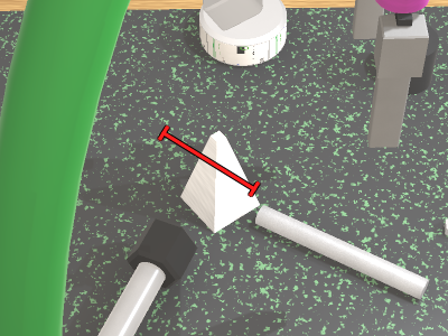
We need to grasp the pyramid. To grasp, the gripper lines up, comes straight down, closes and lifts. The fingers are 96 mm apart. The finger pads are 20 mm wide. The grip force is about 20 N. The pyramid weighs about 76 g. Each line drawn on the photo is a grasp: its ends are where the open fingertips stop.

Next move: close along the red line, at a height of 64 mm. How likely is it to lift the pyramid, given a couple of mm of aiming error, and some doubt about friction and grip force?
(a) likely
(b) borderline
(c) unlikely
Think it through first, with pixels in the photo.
Open fingertips: (163, 133) and (254, 189)
Way in: clear.
The fingers overlap it by 21 mm from their tips.
Width at the pads: 19 mm
Once gripped, the pads press on it about 15° from head-on.
Weight: about 76 g
Center of mass: (219, 182), 6 mm horizontally from the middle of where it's gripped
The pads can hold that.
Answer: a
